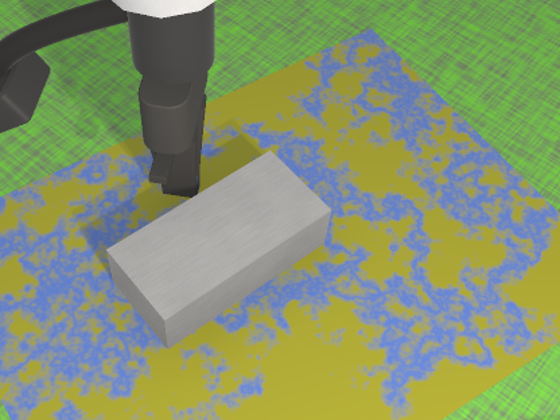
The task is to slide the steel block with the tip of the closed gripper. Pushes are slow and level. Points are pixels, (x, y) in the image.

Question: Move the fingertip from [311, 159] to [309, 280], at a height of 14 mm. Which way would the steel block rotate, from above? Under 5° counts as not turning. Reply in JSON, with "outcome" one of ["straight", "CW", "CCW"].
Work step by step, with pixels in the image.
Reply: In the image, it goes mostly down.
The center of mass is at [220, 246]. Projected to the push's height, it's at [220, 251].
The push's line passes right of the center of mass.
Pushing down, right of the center of mass, turns it clockwise.
Answer: {"outcome": "CW"}
